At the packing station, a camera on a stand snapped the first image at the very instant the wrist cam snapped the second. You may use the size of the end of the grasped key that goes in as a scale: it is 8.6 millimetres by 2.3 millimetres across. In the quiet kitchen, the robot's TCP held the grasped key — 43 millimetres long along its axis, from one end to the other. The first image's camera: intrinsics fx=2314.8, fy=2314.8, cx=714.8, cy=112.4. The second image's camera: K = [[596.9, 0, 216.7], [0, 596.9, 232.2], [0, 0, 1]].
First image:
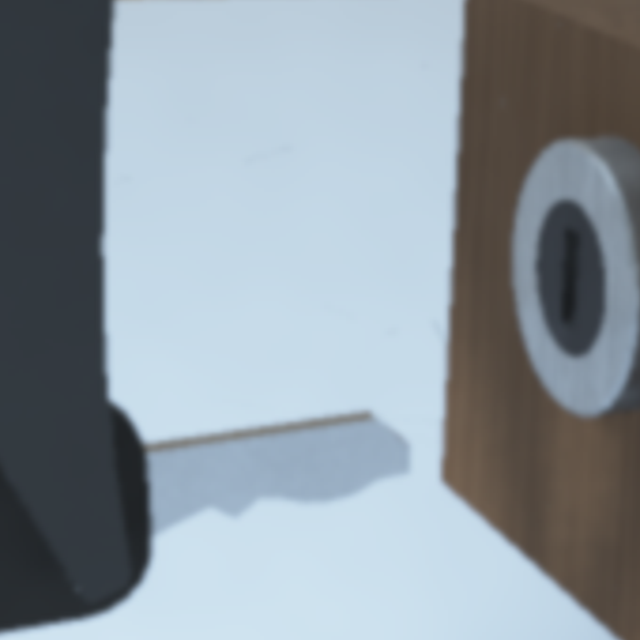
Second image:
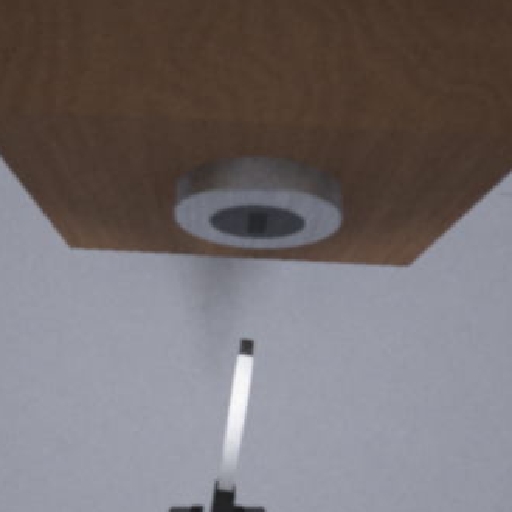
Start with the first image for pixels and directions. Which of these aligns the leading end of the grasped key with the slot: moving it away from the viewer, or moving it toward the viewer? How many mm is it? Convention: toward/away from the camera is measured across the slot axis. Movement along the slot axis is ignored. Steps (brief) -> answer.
The first image: tip at (406, 454), slot at (570, 278)
The second image: tip at (247, 339), slot at (257, 223)
Let g be the gap along the axis, d the offset away from the first image's camera, and s the offset downward in the first image
s ≈ 14.3 mm
In the first image it looks 15.9 mm out along the axis: 0.9 g + 0.44 d - 0.02 s = 15.9
In the second image it looks -0.8 mm across the axis (right is positive): -0.95 d + 0.31 s = -0.8
Solving: g = 15.3 mm, d = 5.5 mm
Answer: 5.5 mm toward

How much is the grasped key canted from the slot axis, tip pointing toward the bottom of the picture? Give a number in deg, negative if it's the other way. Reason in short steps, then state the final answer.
Tip at (406, 454)
30 mm back along its center line: (64, 507)
If it were straight, that would be at (71, 497)
The difference has a component of 11.6 px toward the bottom of the picture
At about 11.99 px/mm, that's 11.6 / 11.99 = 1.0 mm
Its rear end leans asin(1.0 / 30) = 2° that way, so its tip points toward the top of the picture
Answer: -2

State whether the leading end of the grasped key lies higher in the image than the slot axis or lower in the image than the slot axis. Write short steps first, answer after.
Tip at (406, 454), slot at (570, 278)
Gap along the axis ≈ 15.3 mm
Pushed straight in, it lands at (560, 435)
Its miss has a component of 155.3 px toward the bottom of the picture
Scale that way ≈ 10.87 px/mm
Offset = 155.3 / 10.87 = 14.3 mm
Answer: Lower

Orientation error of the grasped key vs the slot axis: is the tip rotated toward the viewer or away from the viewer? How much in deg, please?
7 degrees toward
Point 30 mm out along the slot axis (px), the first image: (254, 306)
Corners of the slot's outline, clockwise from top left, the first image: (566, 225), (580, 233), (574, 330), (560, 321)
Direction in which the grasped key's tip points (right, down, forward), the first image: [0.92, -0.09, 0.38]
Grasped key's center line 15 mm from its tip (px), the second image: (233, 432)
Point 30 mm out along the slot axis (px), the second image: (249, 429)
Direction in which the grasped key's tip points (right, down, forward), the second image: [0.17, -0.95, 0.25]
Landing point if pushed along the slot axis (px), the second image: (251, 253)

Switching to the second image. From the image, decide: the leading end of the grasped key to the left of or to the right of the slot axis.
Left

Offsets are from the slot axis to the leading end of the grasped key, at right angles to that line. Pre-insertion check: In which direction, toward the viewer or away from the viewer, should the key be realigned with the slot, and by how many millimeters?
Toward the viewer, 15.3 mm

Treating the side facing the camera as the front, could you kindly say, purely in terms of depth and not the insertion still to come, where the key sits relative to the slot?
Behind it
